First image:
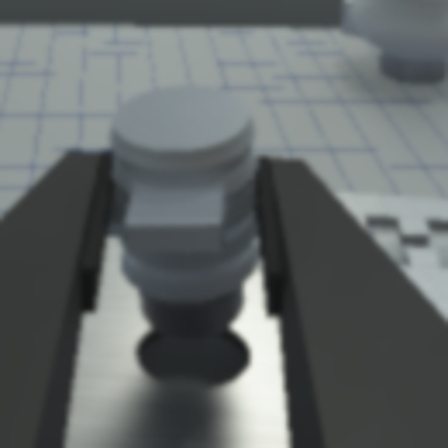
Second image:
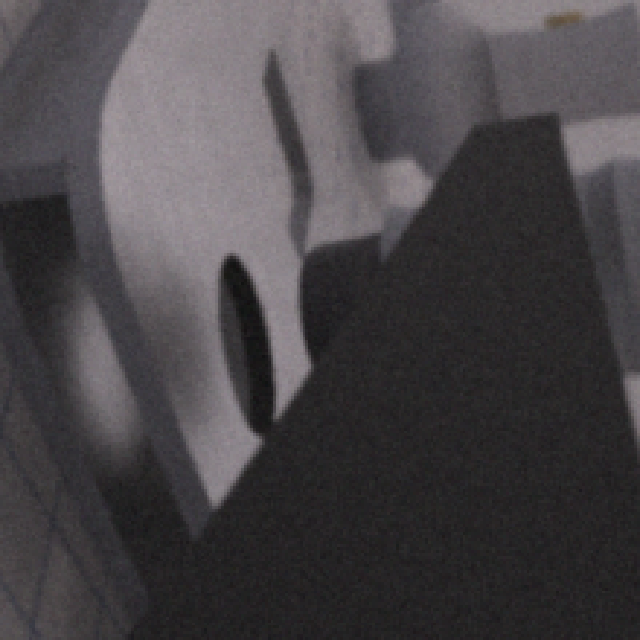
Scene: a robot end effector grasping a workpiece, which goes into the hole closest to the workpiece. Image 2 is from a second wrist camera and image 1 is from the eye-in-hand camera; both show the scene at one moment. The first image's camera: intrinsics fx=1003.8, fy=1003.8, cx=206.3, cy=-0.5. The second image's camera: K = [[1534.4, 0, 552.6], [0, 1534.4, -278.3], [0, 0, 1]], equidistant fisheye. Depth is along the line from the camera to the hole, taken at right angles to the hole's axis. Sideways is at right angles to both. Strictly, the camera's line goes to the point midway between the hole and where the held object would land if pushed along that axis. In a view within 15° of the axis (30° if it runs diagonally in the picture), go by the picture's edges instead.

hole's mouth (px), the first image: (193, 352)
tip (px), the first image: (192, 305)
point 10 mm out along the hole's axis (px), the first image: (196, 301)
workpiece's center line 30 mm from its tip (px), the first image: (183, 152)
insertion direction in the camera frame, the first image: [-0.04, 0.96, 0.27]
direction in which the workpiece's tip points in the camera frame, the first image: [0.04, 0.93, 0.37]
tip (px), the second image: (330, 328)
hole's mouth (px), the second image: (248, 346)
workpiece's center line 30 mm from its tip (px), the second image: (609, 274)
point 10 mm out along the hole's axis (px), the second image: (339, 331)
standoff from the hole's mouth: 9 mm
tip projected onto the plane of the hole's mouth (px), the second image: (246, 341)
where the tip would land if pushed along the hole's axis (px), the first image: (190, 351)

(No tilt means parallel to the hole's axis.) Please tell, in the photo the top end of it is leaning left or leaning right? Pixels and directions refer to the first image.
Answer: left

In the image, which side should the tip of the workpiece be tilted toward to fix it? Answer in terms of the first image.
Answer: Left

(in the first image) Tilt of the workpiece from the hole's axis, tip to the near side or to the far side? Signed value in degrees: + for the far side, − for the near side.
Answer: 6

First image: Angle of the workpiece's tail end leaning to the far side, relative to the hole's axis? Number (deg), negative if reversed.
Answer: -6

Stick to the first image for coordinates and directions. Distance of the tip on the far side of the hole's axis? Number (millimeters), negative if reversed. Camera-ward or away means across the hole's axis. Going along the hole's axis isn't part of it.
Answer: 0
